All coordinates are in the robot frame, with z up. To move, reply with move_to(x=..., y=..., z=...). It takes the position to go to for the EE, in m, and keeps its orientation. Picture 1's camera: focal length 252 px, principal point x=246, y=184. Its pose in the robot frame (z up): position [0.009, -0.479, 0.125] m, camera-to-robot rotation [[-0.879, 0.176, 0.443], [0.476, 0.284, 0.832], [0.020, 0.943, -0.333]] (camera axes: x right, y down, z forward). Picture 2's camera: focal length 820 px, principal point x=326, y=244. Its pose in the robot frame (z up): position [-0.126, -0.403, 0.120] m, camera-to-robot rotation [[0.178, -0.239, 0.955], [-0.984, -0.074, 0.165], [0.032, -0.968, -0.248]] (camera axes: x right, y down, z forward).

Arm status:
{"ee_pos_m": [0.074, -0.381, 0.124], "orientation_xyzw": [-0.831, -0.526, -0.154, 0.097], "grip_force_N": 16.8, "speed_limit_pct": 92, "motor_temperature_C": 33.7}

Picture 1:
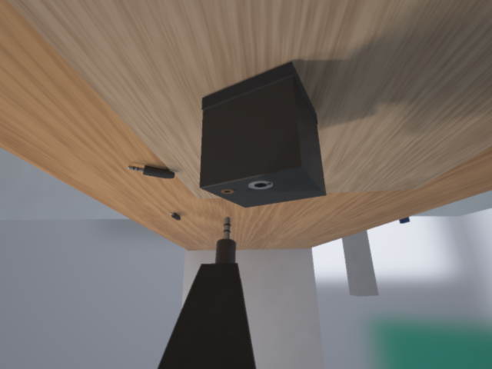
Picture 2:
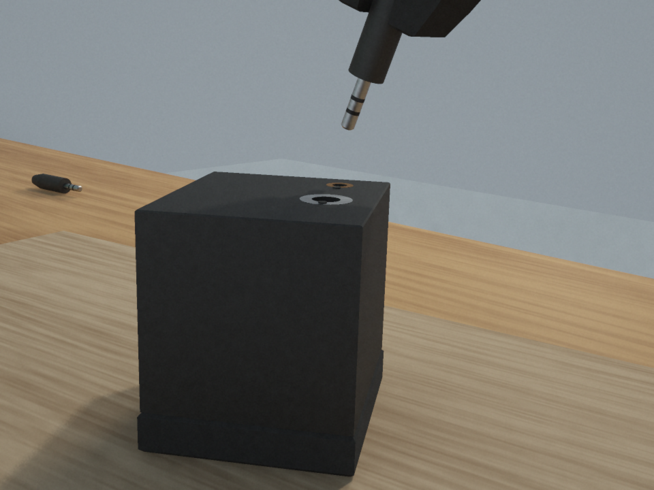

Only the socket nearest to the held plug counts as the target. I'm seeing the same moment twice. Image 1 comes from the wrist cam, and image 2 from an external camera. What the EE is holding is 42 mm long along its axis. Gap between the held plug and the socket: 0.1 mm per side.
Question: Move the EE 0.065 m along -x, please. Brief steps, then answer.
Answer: Now at [0.074, -0.381, 0.124]
Move by [-0.065, 0.000, 0.000]
x: 0.074 - 0.065 = 0.009
y: -0.381 + 0.000 = -0.381
z: 0.124 + 0.000 = 0.124
=> move_to(x=0.009, y=-0.381, z=0.124)
